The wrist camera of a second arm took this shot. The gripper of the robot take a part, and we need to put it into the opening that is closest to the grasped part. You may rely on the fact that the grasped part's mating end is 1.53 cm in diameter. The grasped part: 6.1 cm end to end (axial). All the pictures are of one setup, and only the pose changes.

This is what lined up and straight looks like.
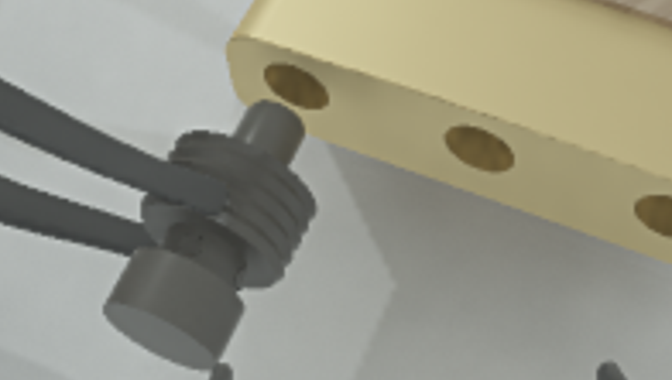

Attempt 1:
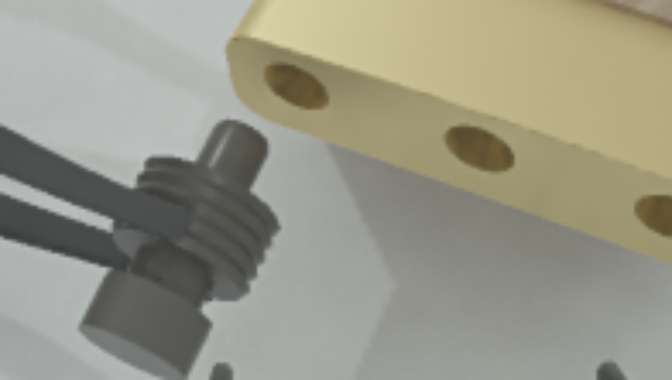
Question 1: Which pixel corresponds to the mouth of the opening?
[296, 86]
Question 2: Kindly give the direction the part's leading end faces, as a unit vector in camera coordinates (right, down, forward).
[0.39, -0.86, 0.34]

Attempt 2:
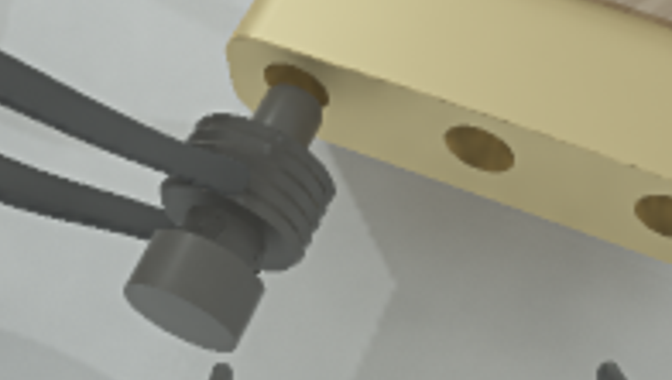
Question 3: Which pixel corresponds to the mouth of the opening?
[296, 86]
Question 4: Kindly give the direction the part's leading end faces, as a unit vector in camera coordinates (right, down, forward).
[0.39, -0.82, 0.41]

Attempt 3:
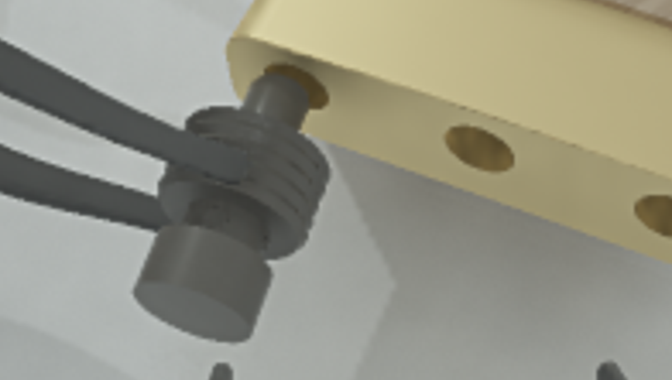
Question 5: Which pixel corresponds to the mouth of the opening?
[296, 86]
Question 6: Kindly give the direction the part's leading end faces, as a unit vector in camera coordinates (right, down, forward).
[0.29, -0.86, 0.43]

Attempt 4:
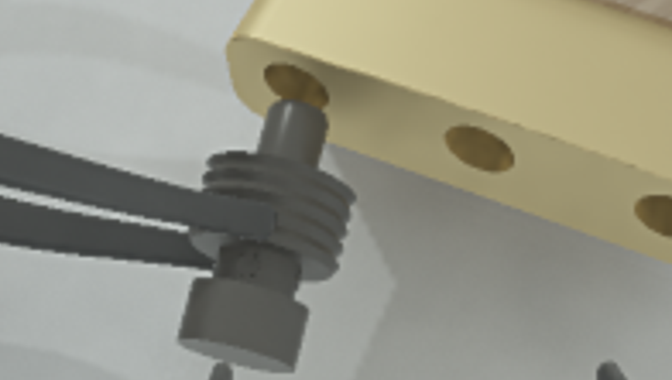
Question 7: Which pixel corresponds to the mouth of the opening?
[296, 86]
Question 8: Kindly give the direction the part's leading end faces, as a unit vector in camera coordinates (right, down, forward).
[0.22, -0.94, 0.26]

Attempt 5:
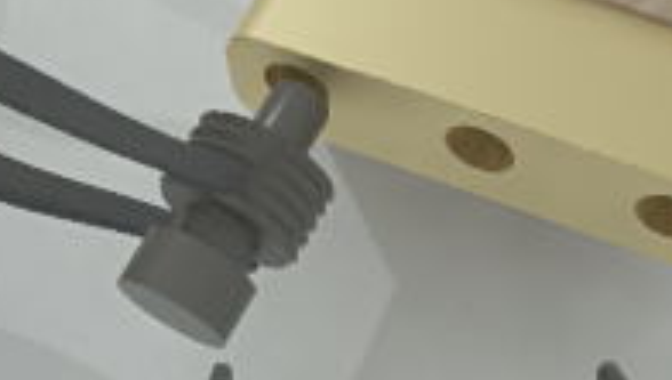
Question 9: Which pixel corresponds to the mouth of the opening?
[296, 86]
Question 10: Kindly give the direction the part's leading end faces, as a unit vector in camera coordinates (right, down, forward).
[0.47, -0.82, 0.32]

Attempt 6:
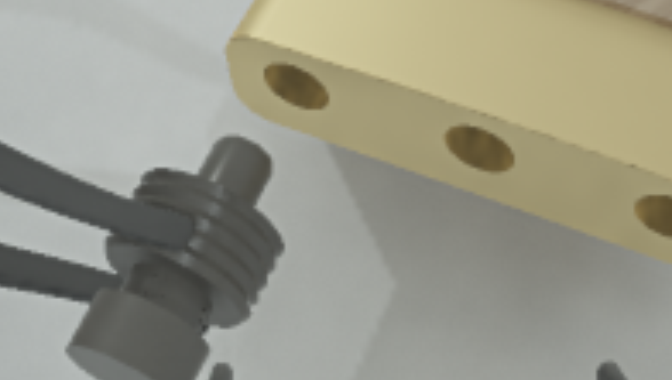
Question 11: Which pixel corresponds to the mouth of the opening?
[296, 86]
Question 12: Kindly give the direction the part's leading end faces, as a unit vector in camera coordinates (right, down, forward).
[0.39, -0.82, 0.41]

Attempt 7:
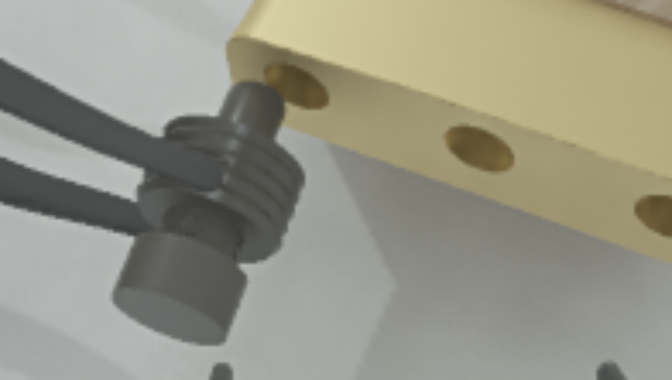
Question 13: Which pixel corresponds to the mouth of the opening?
[296, 86]
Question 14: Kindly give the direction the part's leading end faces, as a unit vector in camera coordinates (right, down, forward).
[0.29, -0.87, 0.40]
